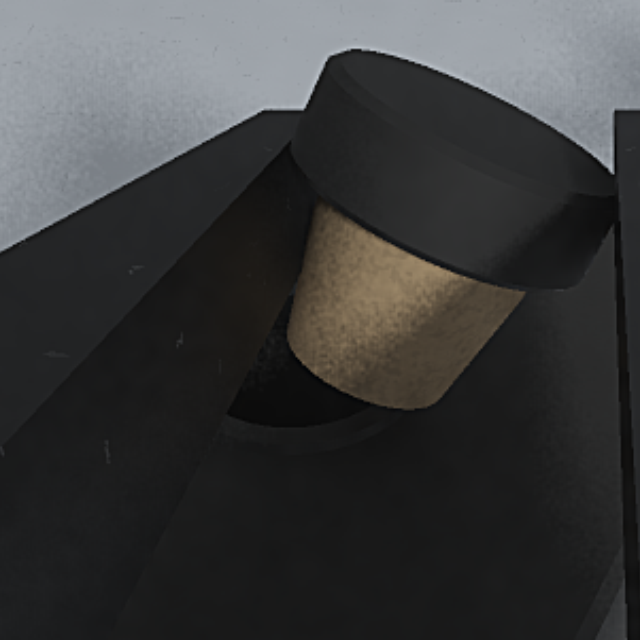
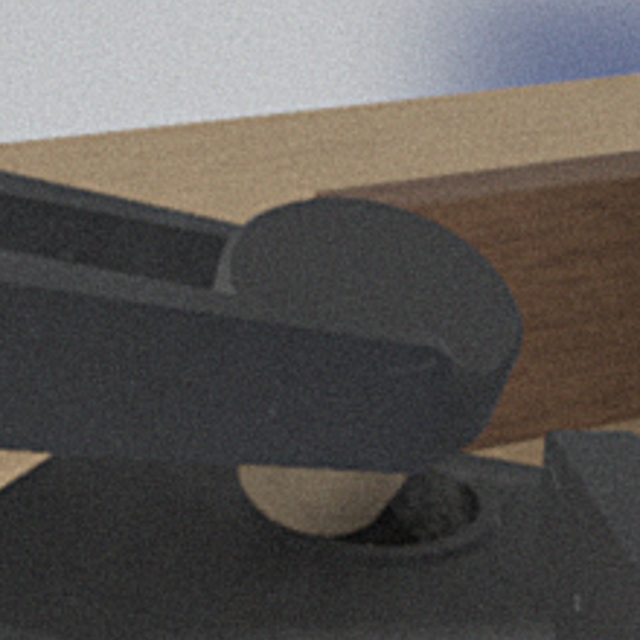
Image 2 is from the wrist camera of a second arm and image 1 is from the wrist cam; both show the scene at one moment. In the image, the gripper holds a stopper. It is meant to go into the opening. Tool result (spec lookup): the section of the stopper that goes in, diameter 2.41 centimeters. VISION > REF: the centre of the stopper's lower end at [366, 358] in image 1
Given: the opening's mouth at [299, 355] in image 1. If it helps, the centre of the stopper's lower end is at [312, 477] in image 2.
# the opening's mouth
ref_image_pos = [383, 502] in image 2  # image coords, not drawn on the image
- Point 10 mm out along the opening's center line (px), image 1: [299, 287]
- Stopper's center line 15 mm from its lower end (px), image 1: [424, 241]
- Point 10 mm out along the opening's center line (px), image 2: [385, 430]
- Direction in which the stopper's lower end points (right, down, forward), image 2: [-0.21, 0.65, 0.73]
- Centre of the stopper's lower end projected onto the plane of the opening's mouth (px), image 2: [312, 533]
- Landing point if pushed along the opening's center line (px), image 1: [365, 411]
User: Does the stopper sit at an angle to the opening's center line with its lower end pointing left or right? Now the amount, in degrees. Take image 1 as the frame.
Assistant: 22.3° left
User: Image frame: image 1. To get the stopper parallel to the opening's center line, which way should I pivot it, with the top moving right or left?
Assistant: Left
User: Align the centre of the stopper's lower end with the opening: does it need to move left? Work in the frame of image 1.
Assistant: Yes
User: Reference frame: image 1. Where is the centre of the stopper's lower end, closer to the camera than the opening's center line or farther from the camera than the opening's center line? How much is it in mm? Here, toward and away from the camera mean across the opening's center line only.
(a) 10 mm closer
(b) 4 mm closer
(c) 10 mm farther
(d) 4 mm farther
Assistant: a
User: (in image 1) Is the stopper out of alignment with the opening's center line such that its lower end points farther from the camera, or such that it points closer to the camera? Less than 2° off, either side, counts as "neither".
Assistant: Closer
